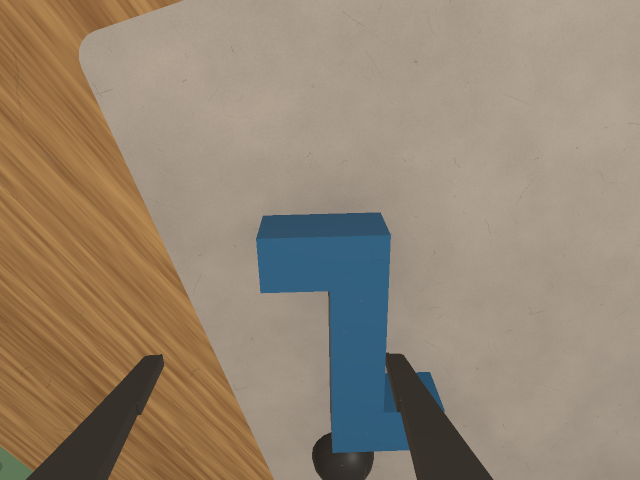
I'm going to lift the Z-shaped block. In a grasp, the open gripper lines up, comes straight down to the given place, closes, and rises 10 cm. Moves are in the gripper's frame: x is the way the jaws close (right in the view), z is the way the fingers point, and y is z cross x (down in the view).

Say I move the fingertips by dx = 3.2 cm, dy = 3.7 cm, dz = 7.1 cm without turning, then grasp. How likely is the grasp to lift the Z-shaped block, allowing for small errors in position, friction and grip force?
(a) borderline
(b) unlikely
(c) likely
b

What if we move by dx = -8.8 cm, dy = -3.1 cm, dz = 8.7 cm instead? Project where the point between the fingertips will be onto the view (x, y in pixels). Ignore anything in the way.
(82, 176)

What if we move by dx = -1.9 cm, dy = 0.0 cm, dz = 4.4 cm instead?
(232, 286)
